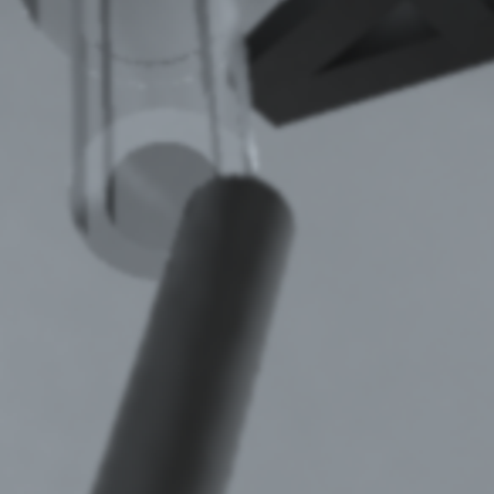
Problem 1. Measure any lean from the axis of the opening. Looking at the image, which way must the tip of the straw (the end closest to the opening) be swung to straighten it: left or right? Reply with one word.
left
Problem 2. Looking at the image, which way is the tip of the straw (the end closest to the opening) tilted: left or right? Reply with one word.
right
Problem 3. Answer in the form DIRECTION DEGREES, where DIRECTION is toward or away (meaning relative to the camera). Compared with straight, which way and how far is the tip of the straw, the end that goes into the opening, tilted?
away 3
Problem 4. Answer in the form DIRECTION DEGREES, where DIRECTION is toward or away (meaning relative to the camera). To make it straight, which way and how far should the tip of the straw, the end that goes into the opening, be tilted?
toward 3
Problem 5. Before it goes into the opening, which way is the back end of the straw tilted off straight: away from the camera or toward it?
The back end is tilted 3° toward the camera.
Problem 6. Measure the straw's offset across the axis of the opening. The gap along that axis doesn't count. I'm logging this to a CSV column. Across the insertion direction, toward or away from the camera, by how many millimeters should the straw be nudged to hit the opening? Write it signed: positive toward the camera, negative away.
-1.8
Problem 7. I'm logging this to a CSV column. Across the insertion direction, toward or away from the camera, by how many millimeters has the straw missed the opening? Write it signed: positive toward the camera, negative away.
1.8
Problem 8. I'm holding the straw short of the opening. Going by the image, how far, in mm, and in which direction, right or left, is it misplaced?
4.5 mm, right
